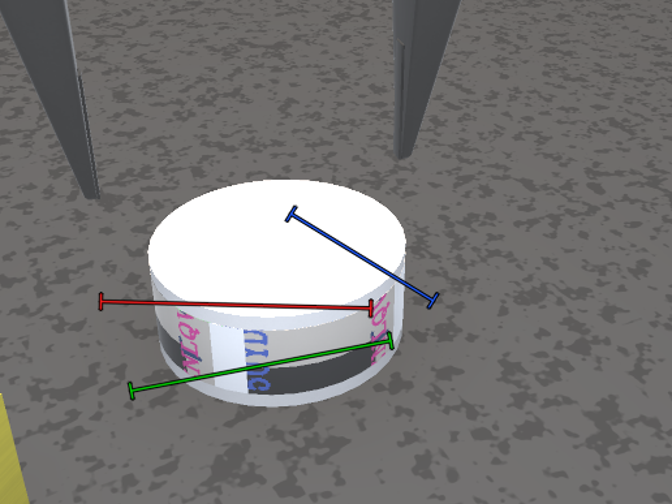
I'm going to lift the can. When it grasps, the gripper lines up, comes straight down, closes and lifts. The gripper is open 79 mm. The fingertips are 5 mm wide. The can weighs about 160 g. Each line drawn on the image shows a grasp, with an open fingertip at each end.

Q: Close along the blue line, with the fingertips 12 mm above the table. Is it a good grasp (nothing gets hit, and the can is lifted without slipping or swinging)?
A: No
